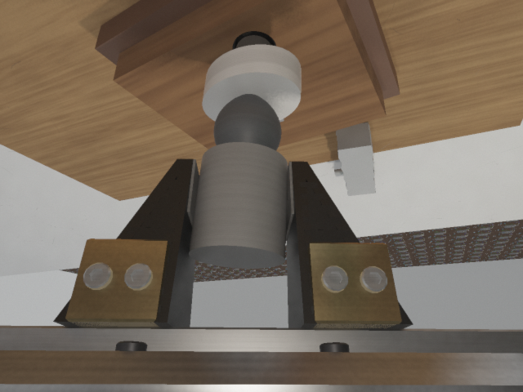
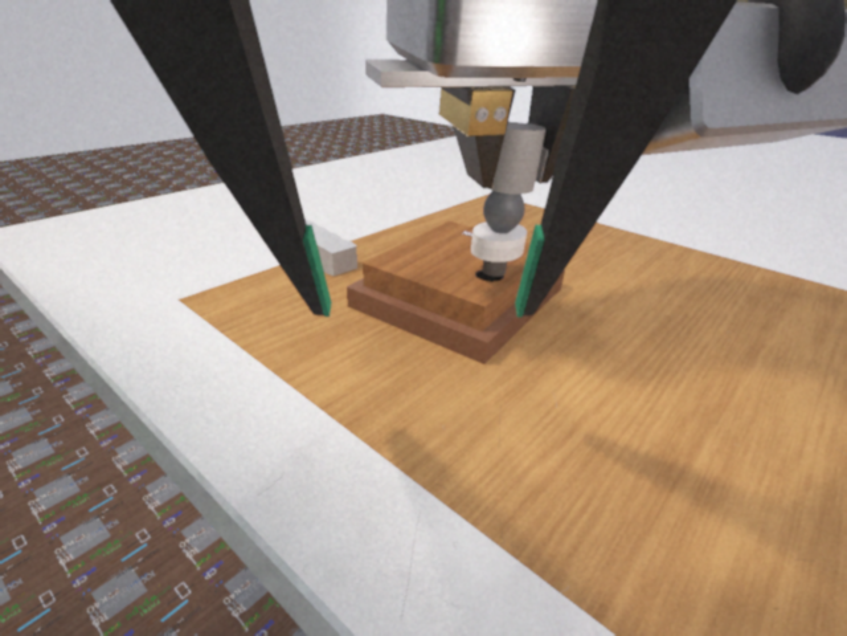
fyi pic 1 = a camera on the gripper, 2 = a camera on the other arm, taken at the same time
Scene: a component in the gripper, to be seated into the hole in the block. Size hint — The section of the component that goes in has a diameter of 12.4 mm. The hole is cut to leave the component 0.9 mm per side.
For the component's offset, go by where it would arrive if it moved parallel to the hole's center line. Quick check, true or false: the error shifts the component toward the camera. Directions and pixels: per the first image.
True
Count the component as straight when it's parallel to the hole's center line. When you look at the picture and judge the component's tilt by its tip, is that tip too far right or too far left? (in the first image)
The tip is too far right.
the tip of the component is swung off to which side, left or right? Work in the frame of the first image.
right
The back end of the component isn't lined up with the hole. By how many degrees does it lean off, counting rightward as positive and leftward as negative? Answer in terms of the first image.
-2.3°
